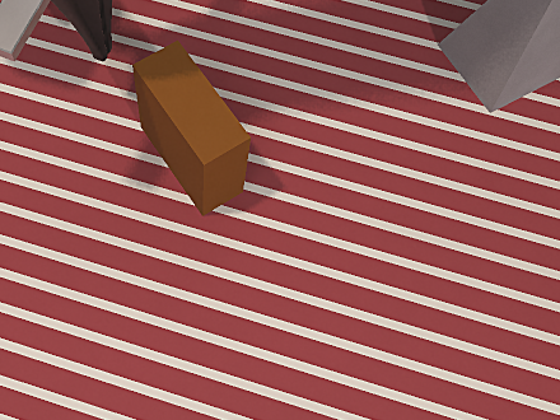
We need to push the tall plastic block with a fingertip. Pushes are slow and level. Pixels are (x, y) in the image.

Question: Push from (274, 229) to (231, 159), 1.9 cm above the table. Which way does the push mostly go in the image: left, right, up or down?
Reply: up

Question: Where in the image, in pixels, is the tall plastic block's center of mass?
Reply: (190, 132)

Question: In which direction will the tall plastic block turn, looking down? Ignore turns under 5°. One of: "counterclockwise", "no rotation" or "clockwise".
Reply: counterclockwise
